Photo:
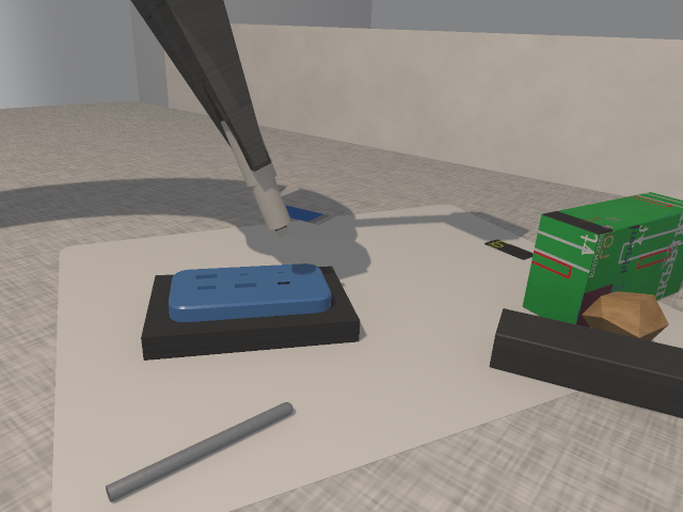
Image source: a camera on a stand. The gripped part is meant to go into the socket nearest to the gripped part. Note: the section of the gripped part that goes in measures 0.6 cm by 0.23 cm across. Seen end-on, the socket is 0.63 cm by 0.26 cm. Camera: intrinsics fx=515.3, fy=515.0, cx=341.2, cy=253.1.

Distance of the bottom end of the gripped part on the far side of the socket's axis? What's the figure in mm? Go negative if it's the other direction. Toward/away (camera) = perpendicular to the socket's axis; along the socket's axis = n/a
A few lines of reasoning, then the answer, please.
Tip at (283, 235), socket at (283, 283)
Gap along the axis ≈ 26.3 mm
Pushed straight in, it lands at (283, 283)
Its miss has a component of 0.0 px towards the camera
Scale that way ≈ 0.86 px/mm
Offset = 0.0 / 0.86 = 0.0 mm
Answer: 0.0
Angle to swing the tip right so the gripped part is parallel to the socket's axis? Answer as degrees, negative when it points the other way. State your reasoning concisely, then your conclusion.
Tip at (283, 235)
30 mm back along its center line: (261, 179)
If it were straight, that would be at (284, 176)
The difference has a component of 22.5 px left
At about 2.14 px/mm, that's 22.5 / 2.14 = 10.5 mm
Its top leans asin(10.5 / 30) = 20° that way, so its tip points right
Answer: -20
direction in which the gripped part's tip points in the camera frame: [0.31, 0.87, 0.40]
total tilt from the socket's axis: 21 degrees
